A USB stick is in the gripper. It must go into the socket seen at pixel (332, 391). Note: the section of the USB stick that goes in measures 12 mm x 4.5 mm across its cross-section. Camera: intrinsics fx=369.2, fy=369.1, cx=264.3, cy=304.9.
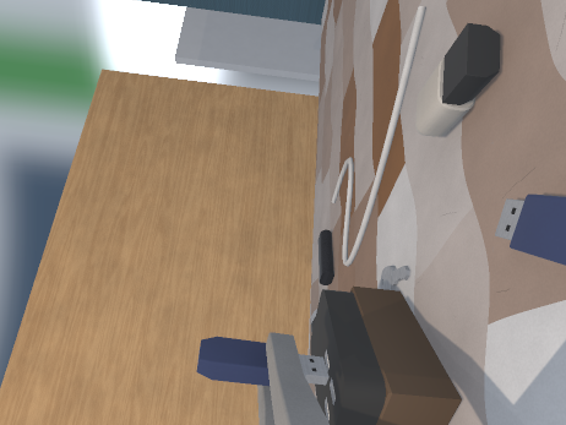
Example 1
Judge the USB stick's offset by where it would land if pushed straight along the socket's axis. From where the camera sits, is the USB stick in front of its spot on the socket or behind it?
in front
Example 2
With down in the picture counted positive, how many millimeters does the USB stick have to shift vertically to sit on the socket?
8 mm
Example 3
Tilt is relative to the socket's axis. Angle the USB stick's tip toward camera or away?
toward
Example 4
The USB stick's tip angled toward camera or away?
away
